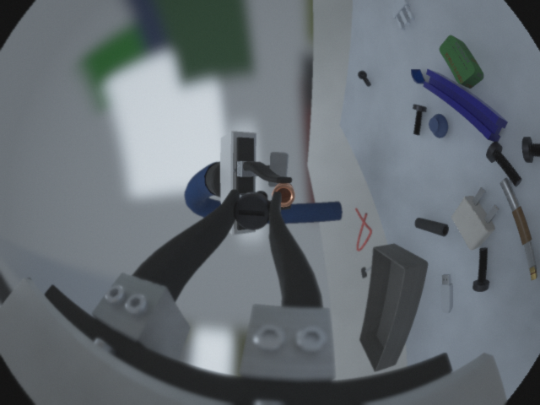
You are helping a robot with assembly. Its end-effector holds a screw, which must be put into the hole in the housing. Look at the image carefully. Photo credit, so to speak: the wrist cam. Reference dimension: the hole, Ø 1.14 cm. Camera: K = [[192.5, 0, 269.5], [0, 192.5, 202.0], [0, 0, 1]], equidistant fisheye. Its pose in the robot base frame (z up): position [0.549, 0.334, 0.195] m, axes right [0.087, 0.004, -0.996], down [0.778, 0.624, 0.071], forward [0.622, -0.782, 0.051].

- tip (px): (261, 197)
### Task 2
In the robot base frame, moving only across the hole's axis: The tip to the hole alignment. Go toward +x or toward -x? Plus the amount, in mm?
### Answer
+x, 1.0 mm
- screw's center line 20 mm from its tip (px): (257, 204)
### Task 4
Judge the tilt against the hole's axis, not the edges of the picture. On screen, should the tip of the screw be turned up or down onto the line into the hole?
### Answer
down
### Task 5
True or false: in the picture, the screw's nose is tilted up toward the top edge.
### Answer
True
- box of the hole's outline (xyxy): [275, 188, 291, 203]
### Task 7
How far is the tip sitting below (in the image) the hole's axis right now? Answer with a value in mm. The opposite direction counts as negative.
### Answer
-0.3
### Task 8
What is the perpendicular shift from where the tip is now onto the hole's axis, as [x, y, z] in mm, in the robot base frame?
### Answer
[1.0, 1.4, -15.1]
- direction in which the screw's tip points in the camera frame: [0.08, -0.22, 0.97]
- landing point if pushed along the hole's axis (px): (263, 195)
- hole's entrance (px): (283, 195)
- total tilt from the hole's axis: 3 degrees
